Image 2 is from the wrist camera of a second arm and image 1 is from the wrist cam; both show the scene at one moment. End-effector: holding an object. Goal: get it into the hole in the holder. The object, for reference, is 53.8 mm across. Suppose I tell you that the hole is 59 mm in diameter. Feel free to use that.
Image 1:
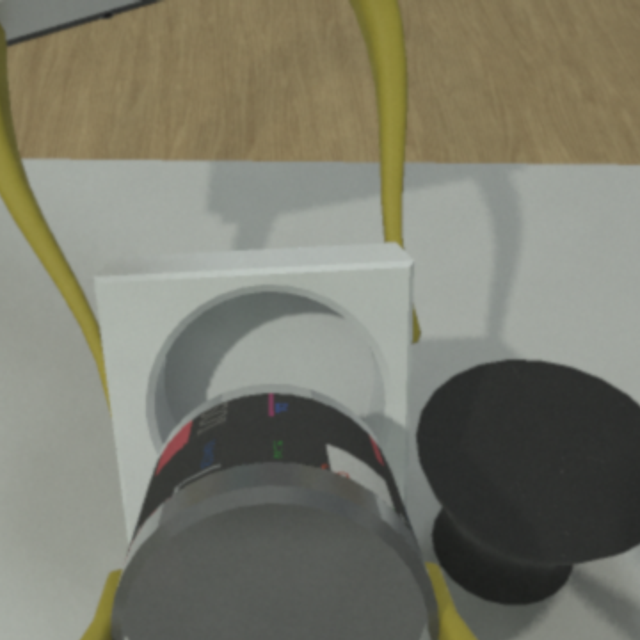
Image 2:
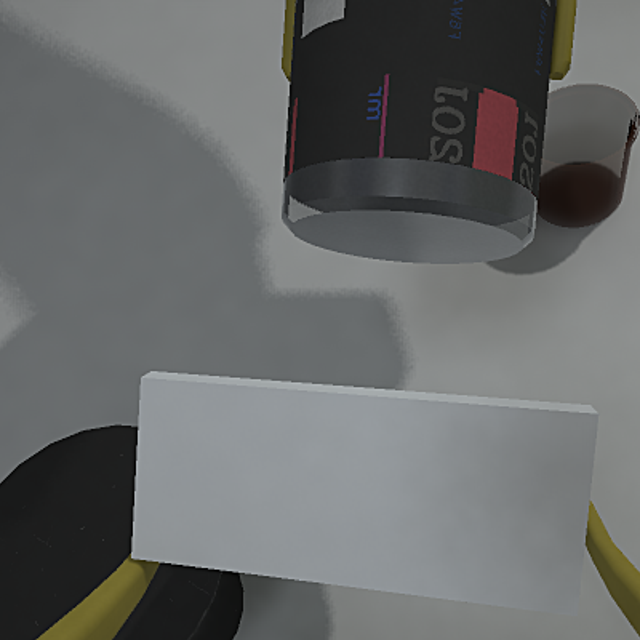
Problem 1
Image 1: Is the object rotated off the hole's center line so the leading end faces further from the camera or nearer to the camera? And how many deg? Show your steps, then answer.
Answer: Leading end at (271, 497)
50 mm back along its center line: (274, 616)
If it were straight, that would be at (274, 616)
The difference has a component of 0.0 px nearer to the camera
At about 5.01 px/mm, that's 0.0 / 5.01 = 0.0 mm
Its back end leans asin(0.0 / 50) = 0° that way
=> 0°
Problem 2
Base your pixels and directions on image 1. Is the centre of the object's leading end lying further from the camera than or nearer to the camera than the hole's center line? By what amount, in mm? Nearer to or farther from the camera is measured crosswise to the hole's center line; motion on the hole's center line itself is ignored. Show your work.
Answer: Image 1: leading end at (271, 497), hole at (269, 411)
Image 2: leading end at (406, 240), hole at (384, 392)
Let g be the gap along the axis, d the offset away from image 1's camera, and s the offset to the right in image 1
s ≈ -0.1 mm
In image 1 it looks 19.1 mm out along the axis: 0.31 g + 0.95 d = 19.1
In image 2 it looks 32.7 mm out along the axis: 1.0 g - 0.01 d = 32.7
Solving: g = 32.8 mm, d = 9.4 mm
=> further, 9.4 mm
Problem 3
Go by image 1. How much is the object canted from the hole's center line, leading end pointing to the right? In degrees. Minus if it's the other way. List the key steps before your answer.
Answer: Leading end at (271, 497)
50 mm back along its center line: (274, 616)
If it were straight, that would be at (274, 616)
The difference has a component of 0.0 px to the left
At about 5.86 px/mm, that's 0.0 / 5.86 = 0.0 mm
Its back end leans asin(0.0 / 50) = 0° that way
=> 0
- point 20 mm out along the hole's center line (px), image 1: (270, 438)
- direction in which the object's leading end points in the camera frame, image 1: [0.00, -0.43, 0.90]
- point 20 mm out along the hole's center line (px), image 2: (391, 294)
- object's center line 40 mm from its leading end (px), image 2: (422, 46)
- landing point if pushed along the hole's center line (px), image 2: (393, 393)
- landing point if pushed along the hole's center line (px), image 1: (270, 446)
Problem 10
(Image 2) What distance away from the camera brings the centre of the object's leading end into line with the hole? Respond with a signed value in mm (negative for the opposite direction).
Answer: -9.2
